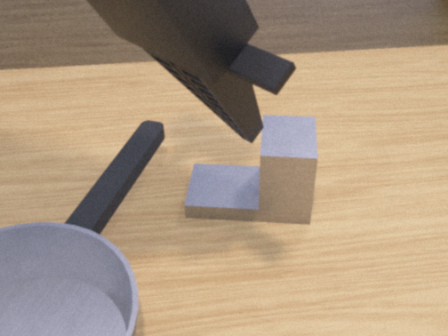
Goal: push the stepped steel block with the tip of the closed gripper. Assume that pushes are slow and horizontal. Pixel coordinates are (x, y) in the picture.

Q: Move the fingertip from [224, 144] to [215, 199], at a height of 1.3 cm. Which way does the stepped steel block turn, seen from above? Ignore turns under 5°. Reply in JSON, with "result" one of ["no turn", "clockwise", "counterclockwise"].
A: {"result": "counterclockwise"}
